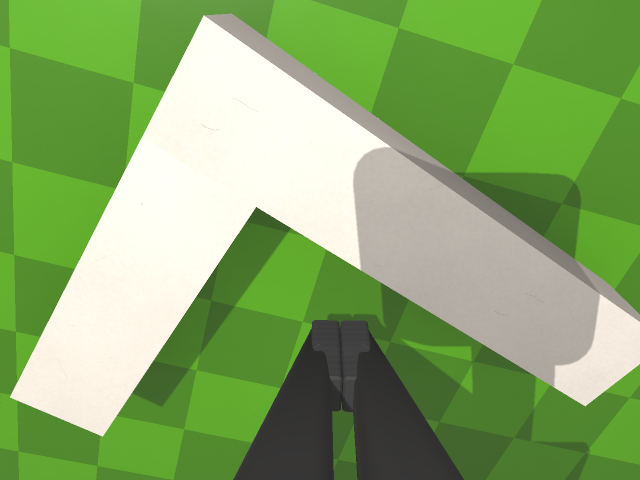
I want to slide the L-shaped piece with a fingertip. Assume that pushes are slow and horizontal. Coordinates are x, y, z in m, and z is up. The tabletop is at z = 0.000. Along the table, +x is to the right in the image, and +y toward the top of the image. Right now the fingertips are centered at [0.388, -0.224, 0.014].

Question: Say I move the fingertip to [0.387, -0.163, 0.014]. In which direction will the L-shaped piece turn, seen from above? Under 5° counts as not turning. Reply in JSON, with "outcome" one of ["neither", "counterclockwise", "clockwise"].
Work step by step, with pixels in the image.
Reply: The push goes from [339, 335] to [338, 83].
In the image, it goes mostly up.
The center of mass is at [304, 248].
The push's line passes right of the center of mass.
Pushing up, right of the center of mass, turns it counterclockwise.
Answer: {"outcome": "counterclockwise"}
